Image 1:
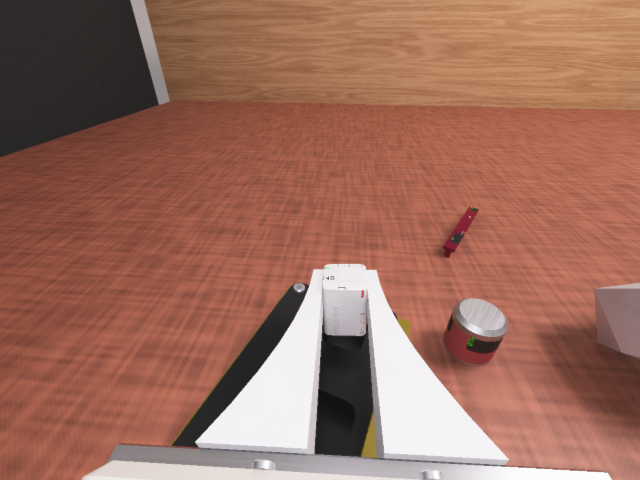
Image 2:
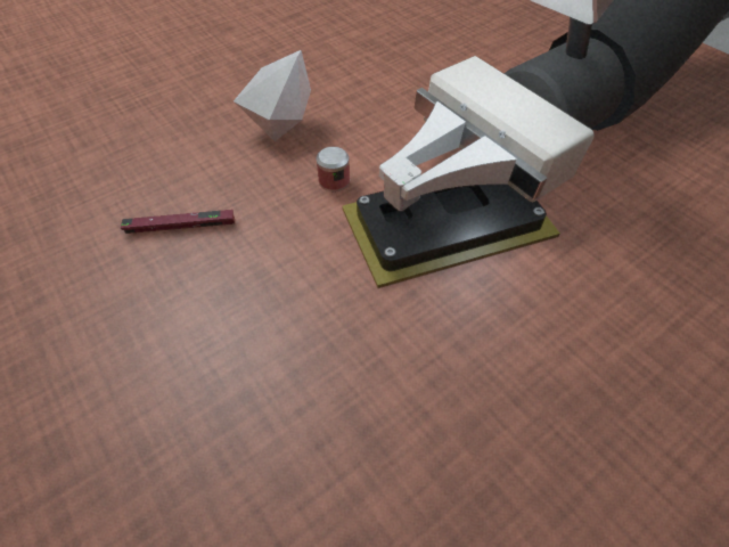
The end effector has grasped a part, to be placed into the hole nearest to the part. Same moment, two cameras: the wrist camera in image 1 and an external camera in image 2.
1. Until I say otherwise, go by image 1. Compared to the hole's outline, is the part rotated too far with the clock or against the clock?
against

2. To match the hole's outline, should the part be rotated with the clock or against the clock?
with

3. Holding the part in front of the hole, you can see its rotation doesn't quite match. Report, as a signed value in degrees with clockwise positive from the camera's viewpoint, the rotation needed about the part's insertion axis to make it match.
+19 degrees

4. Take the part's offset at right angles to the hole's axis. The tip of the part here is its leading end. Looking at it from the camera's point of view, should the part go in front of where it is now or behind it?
behind

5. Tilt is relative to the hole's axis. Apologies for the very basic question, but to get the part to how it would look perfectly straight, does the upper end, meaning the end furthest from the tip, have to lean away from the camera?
No

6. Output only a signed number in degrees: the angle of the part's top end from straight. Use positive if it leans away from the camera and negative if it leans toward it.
5

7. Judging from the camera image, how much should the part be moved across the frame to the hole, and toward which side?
1 mm toward the right

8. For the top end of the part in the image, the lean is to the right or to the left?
left

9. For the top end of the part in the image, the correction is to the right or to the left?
right

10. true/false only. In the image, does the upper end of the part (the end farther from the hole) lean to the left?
true
